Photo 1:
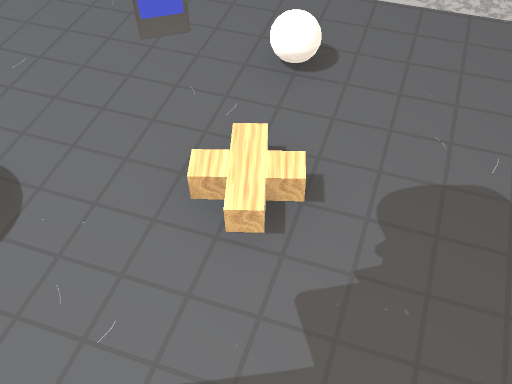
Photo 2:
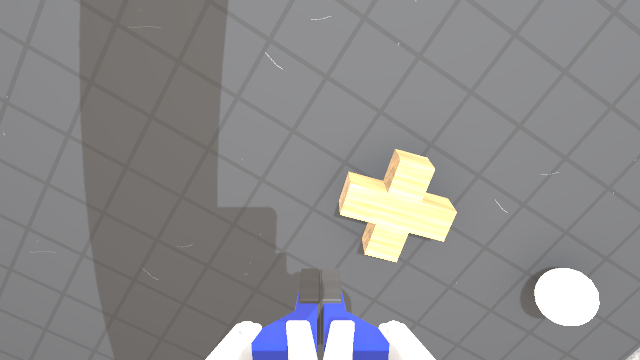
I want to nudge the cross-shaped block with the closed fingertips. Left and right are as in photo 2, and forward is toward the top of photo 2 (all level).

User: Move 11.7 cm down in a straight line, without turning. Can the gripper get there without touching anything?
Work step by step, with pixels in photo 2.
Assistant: Path of the gripper's tip: (320, 289) to (320, 173)
Height above the table: 16.6 cm to 5.0 cm
Nothing is in the way.
Answer: Yes.
